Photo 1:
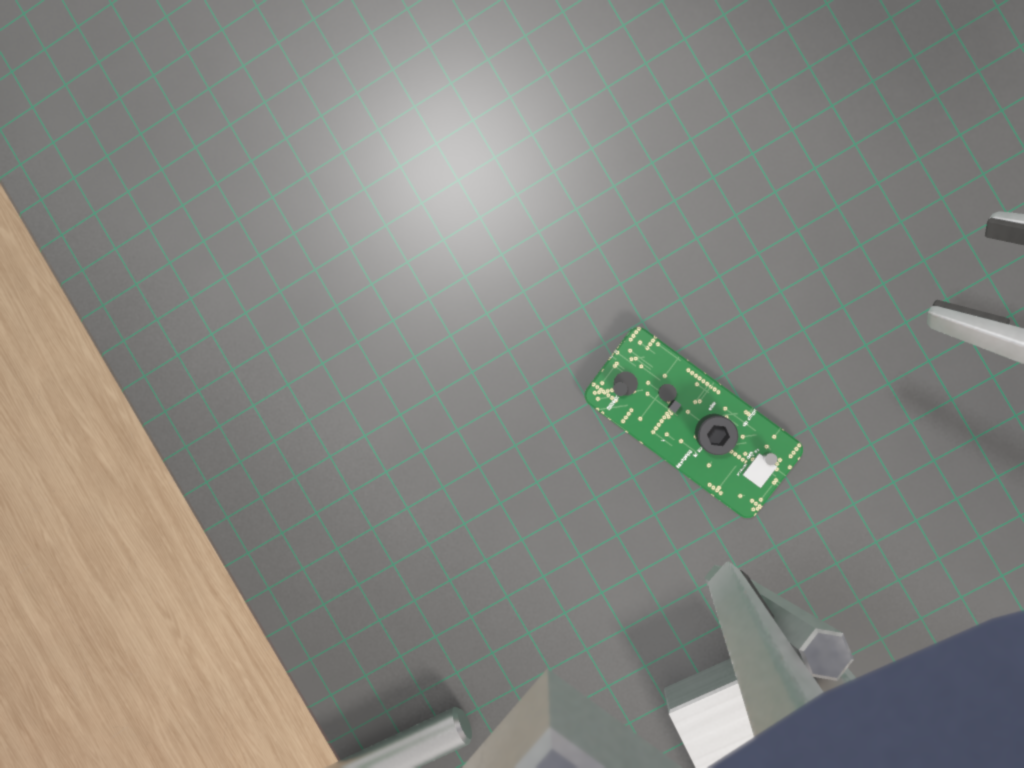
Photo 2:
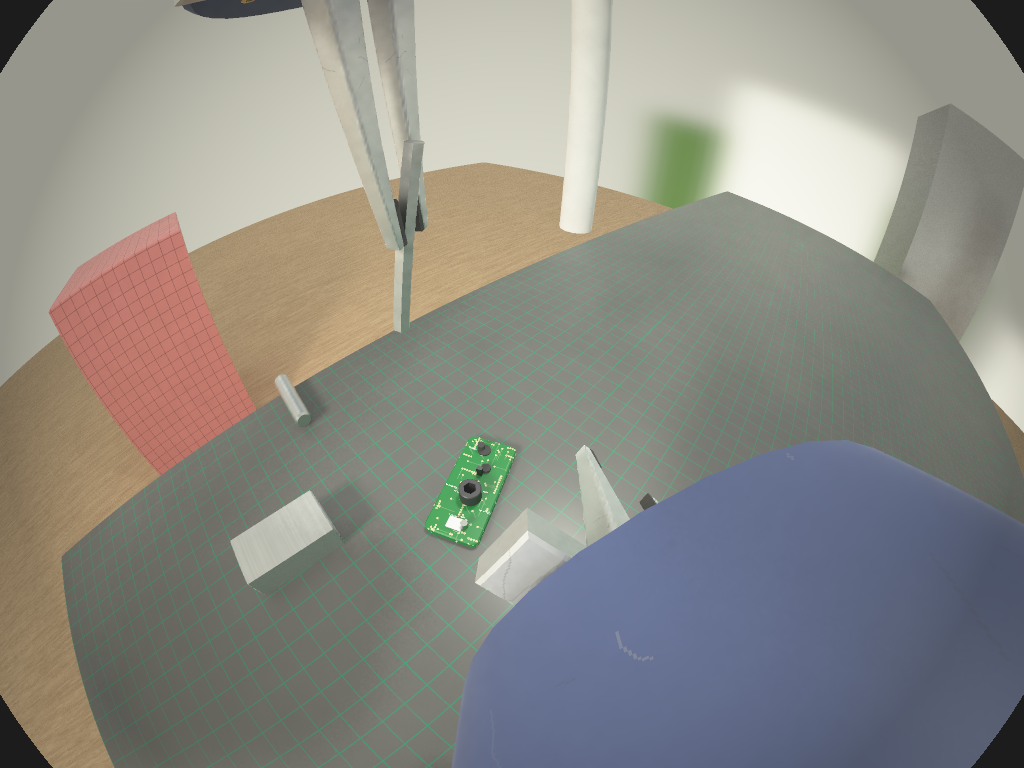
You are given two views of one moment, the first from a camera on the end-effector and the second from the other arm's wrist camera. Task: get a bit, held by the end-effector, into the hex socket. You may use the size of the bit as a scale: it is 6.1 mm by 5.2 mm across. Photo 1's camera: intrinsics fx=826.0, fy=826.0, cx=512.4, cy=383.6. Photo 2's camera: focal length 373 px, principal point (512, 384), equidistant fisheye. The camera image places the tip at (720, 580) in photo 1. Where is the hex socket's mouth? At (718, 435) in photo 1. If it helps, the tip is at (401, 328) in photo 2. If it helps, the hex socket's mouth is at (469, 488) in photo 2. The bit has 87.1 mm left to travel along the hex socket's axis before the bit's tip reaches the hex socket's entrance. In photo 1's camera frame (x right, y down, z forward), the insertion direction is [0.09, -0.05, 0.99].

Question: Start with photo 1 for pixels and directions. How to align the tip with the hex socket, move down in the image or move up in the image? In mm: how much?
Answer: Up, 17.3 mm

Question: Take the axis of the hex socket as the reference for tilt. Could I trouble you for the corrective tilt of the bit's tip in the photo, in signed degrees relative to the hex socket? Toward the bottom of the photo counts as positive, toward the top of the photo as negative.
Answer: -8.4°

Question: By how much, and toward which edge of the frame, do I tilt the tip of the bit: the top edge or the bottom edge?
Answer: 8.4° toward the top edge

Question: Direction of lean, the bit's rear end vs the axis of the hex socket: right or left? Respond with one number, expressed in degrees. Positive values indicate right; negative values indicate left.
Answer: 2.0

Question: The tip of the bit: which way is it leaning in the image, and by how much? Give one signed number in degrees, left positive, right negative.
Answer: 2.0°

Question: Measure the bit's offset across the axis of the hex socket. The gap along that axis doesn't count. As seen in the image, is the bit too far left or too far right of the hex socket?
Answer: Too far left
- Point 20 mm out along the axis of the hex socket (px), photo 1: (730, 444)
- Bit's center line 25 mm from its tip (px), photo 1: (752, 602)
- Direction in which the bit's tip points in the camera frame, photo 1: [0.06, 0.10, 0.99]
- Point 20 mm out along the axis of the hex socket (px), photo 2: (467, 464)
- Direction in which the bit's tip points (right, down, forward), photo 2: [-0.19, 0.73, 0.66]
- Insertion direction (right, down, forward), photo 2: [-0.04, 0.73, 0.68]
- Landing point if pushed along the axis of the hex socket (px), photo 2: (430, 474)
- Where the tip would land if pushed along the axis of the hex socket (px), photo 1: (672, 494)
